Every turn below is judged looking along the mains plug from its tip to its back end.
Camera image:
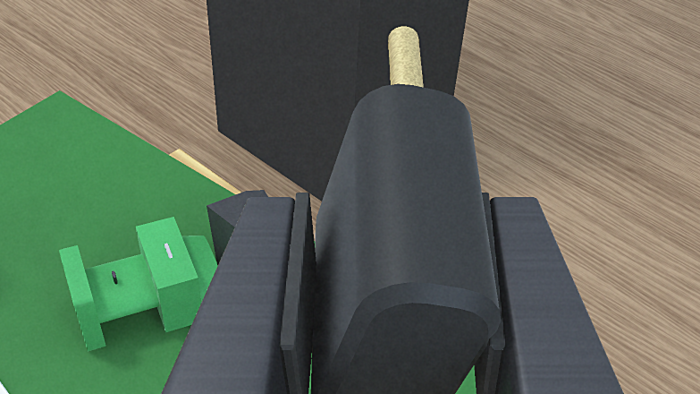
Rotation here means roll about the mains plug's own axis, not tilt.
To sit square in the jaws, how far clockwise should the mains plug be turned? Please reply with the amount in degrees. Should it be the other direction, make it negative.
17
